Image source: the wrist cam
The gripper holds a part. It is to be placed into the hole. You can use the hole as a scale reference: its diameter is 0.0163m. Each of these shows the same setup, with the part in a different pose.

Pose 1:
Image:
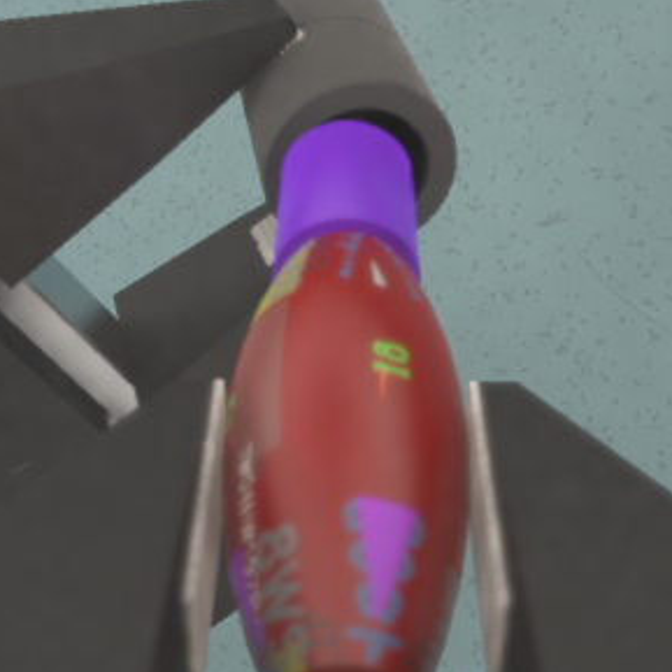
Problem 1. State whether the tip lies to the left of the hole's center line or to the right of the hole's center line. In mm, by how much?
Left, 1.8 mm
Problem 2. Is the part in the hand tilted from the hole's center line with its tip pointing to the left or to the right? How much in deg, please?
Right, 10.3°
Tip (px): (346, 175)
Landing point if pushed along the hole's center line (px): (344, 169)

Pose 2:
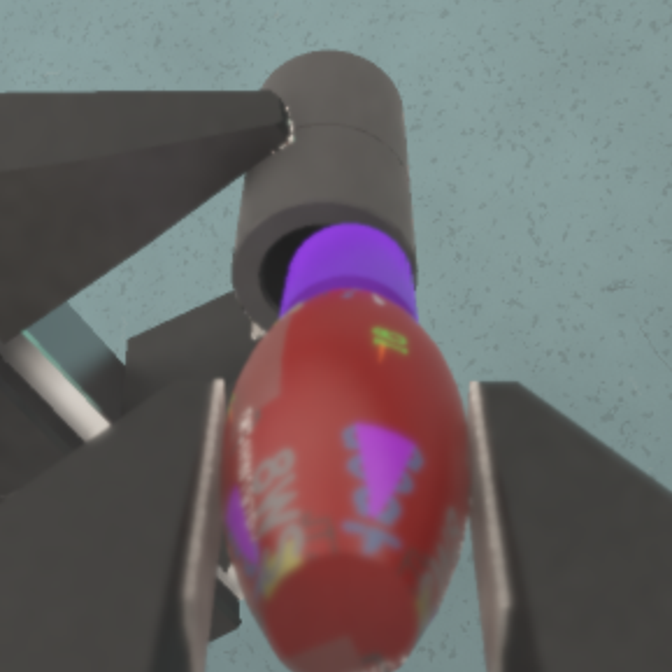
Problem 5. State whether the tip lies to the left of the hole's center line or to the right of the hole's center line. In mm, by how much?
Right, 3.4 mm
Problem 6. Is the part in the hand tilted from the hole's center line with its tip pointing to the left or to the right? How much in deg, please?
Right, 0.8°
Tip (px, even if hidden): (350, 282)
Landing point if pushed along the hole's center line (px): (350, 258)

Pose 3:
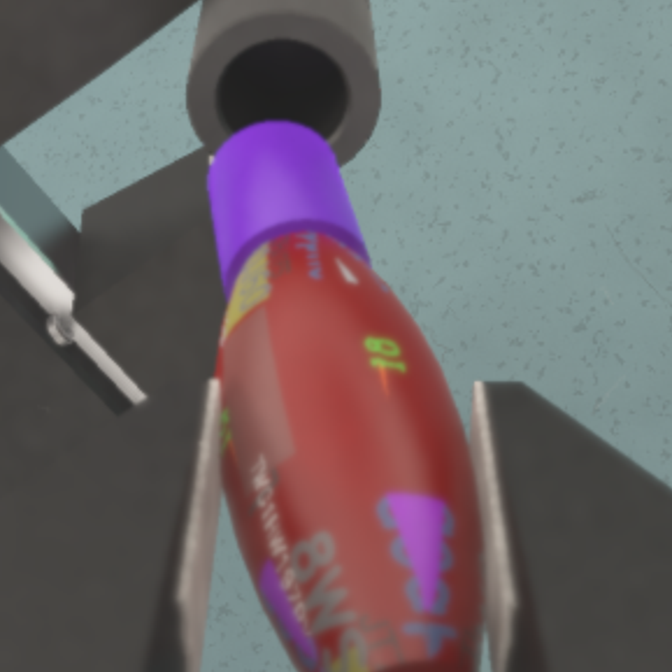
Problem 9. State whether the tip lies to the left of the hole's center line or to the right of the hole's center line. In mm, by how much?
Left, 1.0 mm
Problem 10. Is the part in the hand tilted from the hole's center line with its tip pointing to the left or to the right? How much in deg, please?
Left, 8.9°
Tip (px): (272, 176)
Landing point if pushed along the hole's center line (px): (274, 137)

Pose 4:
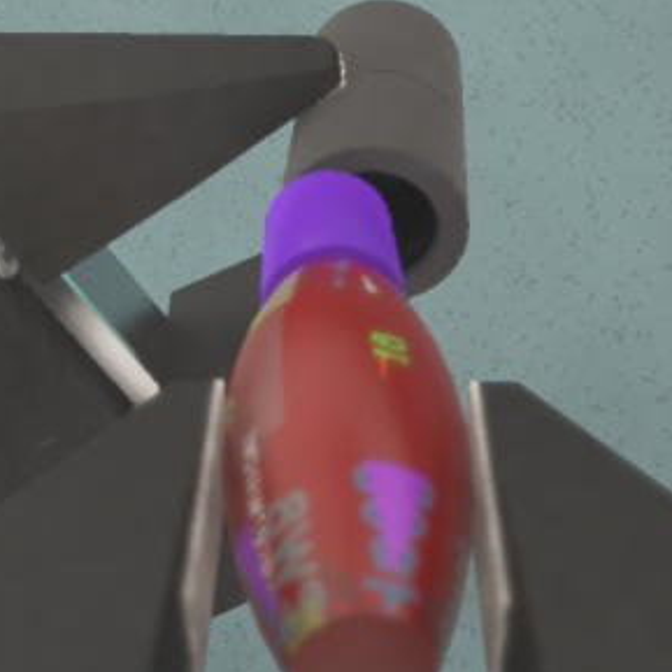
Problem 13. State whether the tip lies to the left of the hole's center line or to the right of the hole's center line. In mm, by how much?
Left, 5.6 mm
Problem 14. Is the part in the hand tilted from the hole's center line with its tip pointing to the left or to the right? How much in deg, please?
Left, 5.4°
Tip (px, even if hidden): (327, 227)
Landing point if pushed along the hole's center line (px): (328, 215)

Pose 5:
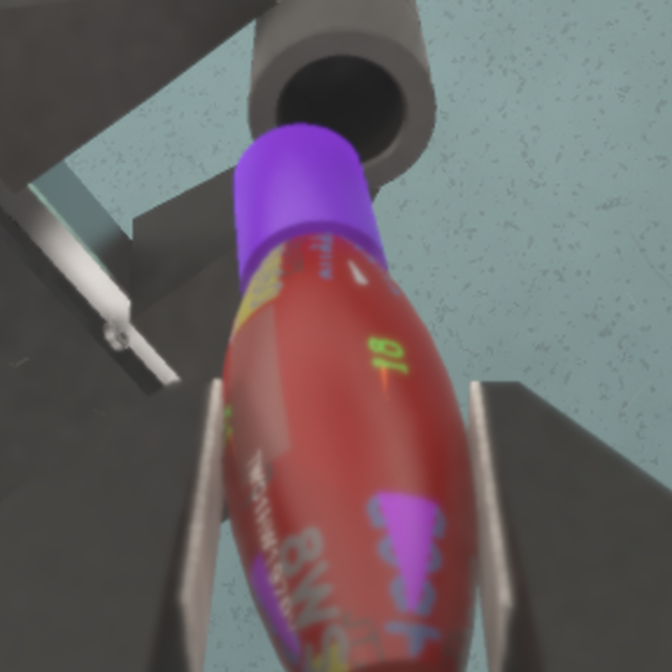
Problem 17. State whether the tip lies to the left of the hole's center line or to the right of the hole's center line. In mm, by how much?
Left, 5.7 mm
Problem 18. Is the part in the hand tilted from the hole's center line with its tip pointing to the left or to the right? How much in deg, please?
Left, 5.4°
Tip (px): (297, 179)
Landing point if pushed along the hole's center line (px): (298, 130)

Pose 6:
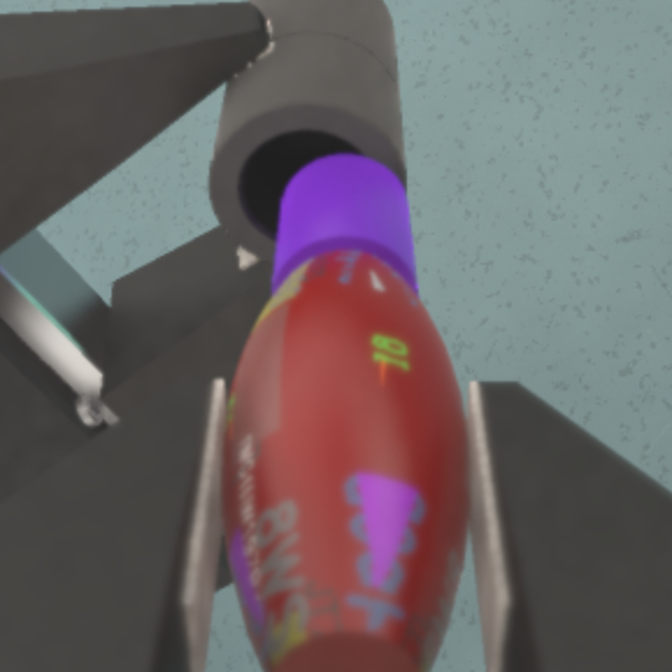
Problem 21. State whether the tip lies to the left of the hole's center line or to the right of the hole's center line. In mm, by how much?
Right, 4.7 mm
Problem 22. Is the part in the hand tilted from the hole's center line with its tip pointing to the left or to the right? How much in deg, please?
0.0°
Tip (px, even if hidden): (345, 210)
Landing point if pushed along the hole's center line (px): (345, 206)

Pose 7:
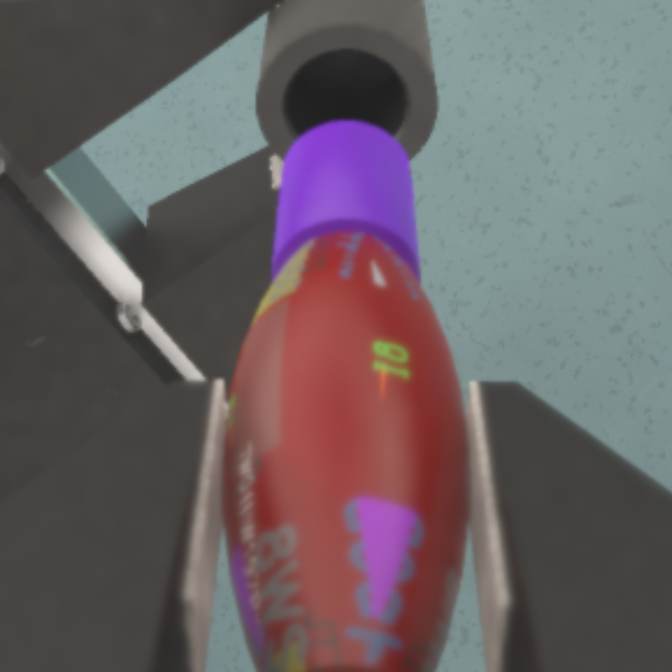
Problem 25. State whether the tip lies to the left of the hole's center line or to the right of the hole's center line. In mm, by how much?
0.0 mm
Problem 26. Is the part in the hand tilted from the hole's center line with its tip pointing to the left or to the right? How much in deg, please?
0.0°
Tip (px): (346, 175)
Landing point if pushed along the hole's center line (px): (346, 107)

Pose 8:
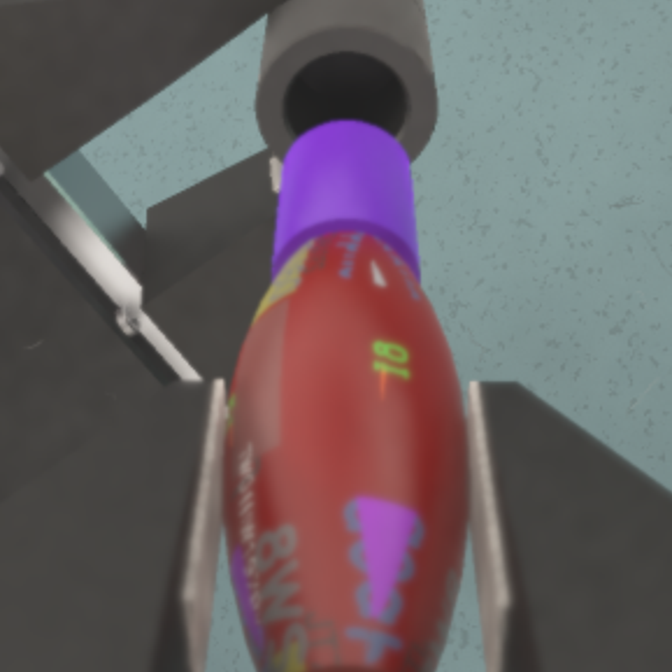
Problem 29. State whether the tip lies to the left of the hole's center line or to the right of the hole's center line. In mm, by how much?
0.0 mm
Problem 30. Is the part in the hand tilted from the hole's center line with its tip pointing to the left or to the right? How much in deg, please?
Right, 0.1°
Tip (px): (346, 175)
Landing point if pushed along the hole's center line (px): (346, 110)
